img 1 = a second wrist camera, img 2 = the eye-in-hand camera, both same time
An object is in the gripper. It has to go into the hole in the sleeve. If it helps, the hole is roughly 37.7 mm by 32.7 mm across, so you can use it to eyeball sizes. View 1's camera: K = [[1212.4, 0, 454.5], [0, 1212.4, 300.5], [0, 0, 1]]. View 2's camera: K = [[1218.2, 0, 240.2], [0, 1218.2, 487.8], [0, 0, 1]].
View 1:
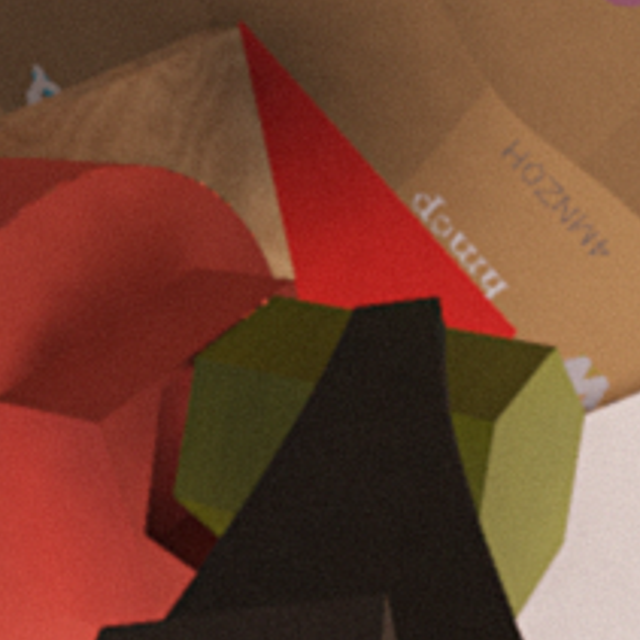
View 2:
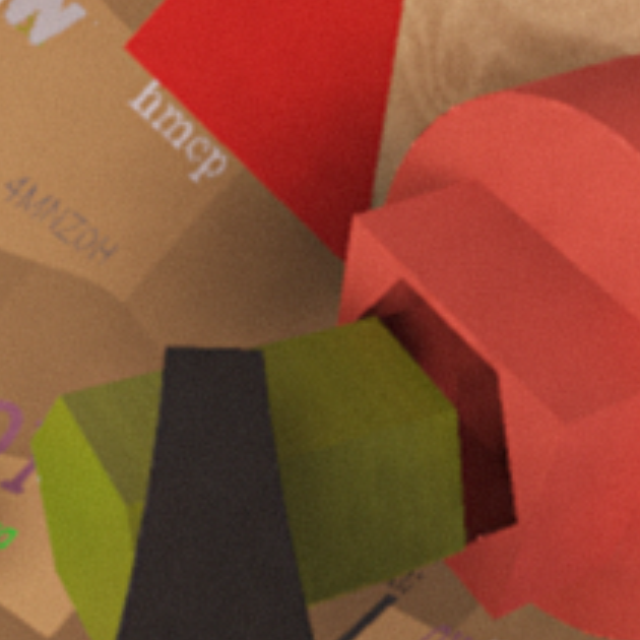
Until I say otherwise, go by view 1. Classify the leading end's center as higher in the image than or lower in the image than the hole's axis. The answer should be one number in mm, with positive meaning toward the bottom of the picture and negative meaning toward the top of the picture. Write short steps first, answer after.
Leading end at (254, 422), hole at (234, 455)
Gap along the axis ≈ 3.8 mm
Pushed straight in, it lands at (233, 418)
Its miss has a component of 36.8 px toward the top of the picture
Scale that way ≈ 7.24 px/mm
Offset = 36.8 / 7.24 = 5.1 mm
Answer: -5.1

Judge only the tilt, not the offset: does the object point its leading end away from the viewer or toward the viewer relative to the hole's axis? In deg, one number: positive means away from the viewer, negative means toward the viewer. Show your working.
Leading end at (254, 422)
30 mm back along its center line: (448, 468)
If it were straight, that would be at (441, 458)
The difference has a component of 9.4 px away from the viewer
At about 3.83 px/mm, that's 9.4 / 3.83 = 2.5 mm
Its tail end leans asin(2.5 / 30) = 5° that way, so its leading end points toward the viewer
Answer: -5

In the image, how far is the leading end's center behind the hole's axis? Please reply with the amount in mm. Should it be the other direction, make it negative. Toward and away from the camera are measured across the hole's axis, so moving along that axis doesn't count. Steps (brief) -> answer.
View 1: leading end at (254, 422), hole at (234, 455)
View 2: leading end at (387, 452), hole at (424, 421)
Let g be the gap along the axis, d the offset away from view 1's camera, and s the offset downward in view 1
s ≈ -5.1 mm
In view 1 it looks 1.5 mm out along the axis: 0.78 g + 0.62 d + 0.01 s = 1.5
In view 2 it looks 1.9 mm across the axis (down is positive): -1.0 d + 0.06 s = 1.9
Solving: g = 3.7 mm, d = -2.2 mm
Answer: -2.2

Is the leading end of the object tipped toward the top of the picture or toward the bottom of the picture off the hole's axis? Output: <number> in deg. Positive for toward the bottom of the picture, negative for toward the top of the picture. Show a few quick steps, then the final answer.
Leading end at (254, 422)
30 mm back along its center line: (448, 468)
If it were straight, that would be at (441, 458)
The difference has a component of 8.4 px toward the bottom of the picture
At about 7.99 px/mm, that's 8.4 / 7.99 = 1.1 mm
Its tail end leans asin(1.1 / 30) = 2° that way, so its leading end points toward the top of the picture
Answer: -2
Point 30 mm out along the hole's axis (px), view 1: (416, 494)
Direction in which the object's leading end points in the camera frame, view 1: [-0.89, -0.15, 0.43]
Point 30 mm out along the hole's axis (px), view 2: (217, 504)
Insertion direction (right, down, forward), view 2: [0.86, -0.34, 0.37]
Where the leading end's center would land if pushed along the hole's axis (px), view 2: (411, 442)

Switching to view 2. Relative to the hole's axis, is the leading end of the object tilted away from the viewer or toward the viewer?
Away

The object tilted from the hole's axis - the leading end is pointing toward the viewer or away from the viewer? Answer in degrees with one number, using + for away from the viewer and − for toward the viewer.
2

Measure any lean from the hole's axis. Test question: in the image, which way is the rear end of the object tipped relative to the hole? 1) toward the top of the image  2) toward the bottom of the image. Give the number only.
1

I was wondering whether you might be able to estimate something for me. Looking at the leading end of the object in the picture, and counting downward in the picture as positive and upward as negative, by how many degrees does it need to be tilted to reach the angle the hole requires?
-5°
